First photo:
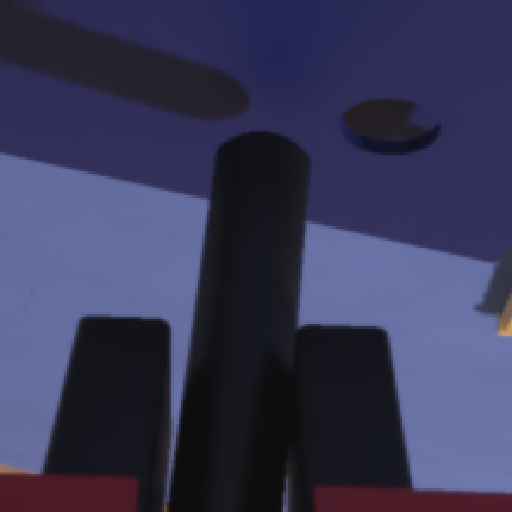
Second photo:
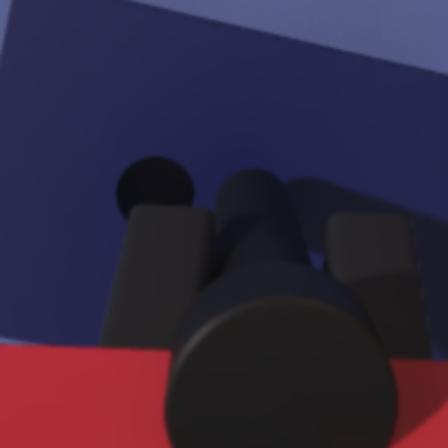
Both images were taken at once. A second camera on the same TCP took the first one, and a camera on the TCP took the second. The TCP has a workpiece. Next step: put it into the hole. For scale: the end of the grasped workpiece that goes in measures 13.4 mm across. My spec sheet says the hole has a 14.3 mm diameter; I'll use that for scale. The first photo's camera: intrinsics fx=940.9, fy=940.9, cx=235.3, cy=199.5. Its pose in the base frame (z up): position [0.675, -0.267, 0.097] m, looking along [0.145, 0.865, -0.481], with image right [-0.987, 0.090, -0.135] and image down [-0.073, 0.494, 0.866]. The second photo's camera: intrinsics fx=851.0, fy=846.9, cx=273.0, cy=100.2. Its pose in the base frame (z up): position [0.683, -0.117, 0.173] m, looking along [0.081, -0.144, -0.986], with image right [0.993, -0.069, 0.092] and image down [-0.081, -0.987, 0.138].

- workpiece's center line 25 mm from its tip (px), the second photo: [259, 248]
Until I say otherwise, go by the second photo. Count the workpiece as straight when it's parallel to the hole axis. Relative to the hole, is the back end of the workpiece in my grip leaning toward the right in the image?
No
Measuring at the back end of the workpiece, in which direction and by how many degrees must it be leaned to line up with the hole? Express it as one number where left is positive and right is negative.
-2°
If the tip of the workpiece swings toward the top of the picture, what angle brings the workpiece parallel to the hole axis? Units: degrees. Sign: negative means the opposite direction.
0
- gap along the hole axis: 6 mm
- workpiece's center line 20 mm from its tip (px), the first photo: [250, 280]
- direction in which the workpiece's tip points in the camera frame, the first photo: [0.11, -0.87, 0.49]
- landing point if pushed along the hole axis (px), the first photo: [269, 114]
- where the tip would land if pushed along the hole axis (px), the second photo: [250, 194]
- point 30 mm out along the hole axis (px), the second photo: [146, 245]
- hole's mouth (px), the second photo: [155, 194]
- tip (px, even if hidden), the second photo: [252, 203]
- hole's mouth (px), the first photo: [389, 128]
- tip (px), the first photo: [264, 151]
